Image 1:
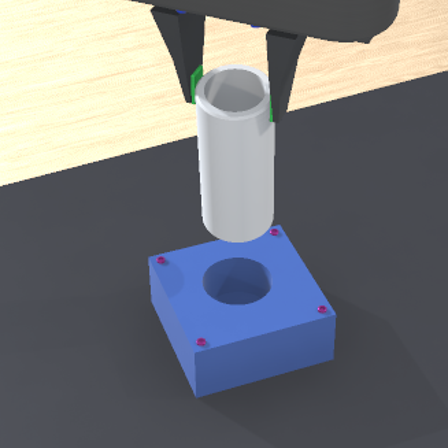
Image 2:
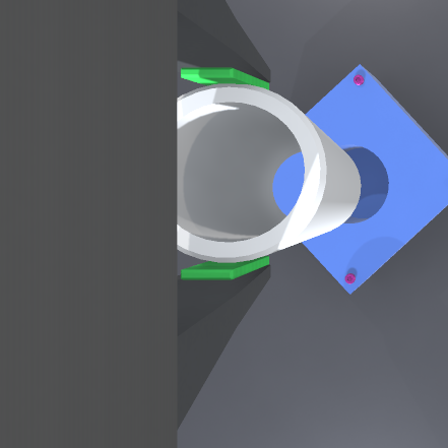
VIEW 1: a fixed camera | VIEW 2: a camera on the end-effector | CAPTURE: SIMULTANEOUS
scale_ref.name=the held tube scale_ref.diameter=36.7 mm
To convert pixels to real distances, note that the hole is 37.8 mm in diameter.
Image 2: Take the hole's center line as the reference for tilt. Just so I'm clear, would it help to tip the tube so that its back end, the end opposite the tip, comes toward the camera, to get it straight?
No

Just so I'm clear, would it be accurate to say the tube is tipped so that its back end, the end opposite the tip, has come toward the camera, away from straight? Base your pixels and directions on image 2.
Yes

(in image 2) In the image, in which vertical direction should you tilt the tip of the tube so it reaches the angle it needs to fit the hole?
Up

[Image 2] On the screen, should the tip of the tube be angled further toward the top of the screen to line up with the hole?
Yes

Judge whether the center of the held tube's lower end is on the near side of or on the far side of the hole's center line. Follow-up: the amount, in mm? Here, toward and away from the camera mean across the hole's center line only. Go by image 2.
Far side, 1.5 mm

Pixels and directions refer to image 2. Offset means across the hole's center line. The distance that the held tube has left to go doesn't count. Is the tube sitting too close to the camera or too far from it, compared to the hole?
Too far
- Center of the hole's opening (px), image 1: (237, 280)
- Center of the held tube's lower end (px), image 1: (237, 214)
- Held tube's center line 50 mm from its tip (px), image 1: (236, 148)
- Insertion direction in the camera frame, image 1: [0.00, 0.77, 0.63]
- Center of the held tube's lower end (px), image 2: (311, 186)
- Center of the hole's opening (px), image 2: (349, 184)
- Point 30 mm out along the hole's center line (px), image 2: (328, 185)
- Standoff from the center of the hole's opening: 44.6 mm
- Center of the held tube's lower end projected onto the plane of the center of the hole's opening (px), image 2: (346, 184)
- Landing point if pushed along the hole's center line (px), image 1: (238, 279)

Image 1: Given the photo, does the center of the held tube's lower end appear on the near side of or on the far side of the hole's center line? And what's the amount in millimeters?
Far side, 1.4 mm

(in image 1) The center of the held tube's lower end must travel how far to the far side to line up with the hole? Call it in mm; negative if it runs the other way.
-1.4
